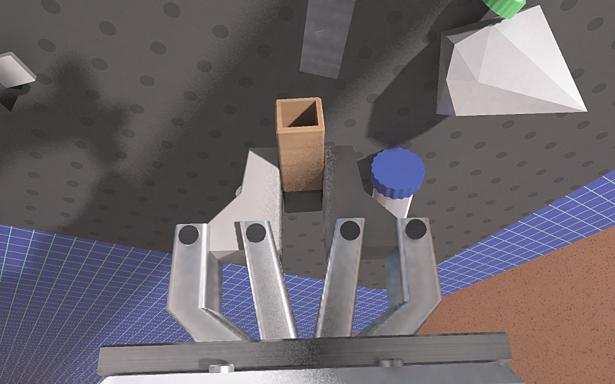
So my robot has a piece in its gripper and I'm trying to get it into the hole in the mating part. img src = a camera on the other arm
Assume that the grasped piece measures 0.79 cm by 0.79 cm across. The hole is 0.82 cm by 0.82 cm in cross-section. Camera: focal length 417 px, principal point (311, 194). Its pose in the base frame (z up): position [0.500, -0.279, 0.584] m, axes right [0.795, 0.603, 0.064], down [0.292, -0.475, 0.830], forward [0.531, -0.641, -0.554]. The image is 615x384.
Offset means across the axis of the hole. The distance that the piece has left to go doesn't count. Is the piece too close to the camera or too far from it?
Too far
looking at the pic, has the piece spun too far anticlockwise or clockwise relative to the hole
clockwise
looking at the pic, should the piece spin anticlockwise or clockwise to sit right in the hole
anticlockwise
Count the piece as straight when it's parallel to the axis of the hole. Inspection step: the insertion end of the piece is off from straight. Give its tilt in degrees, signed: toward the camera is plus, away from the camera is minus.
-3°
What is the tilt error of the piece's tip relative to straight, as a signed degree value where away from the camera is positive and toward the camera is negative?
+3°
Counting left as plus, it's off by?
-5 mm
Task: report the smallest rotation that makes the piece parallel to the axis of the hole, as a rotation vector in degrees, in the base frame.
[-3, -2, 7]
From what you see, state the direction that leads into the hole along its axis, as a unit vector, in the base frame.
[0.61, -0.79, 0.02]
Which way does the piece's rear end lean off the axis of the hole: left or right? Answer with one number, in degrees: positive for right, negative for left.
8
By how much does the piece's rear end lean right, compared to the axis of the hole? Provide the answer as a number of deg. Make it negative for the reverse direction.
8
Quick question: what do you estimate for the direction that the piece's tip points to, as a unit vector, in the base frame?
[0.50, -0.86, -0.04]
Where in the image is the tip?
(320, 64)
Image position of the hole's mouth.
(299, 113)
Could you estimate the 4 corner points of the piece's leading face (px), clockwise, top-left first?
(307, 50), (338, 57), (334, 78), (301, 72)
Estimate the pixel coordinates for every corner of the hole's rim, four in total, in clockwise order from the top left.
(280, 102), (315, 100), (318, 125), (281, 127)
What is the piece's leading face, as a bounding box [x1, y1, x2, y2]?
[301, 50, 338, 78]
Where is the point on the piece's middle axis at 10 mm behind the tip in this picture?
(328, 22)
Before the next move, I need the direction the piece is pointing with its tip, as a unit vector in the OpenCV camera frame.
[-0.12, 0.52, 0.84]
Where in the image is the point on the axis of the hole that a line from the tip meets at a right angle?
(297, 74)
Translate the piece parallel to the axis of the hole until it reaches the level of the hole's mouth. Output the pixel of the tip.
(320, 103)
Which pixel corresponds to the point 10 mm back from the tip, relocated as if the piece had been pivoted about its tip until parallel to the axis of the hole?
(321, 20)
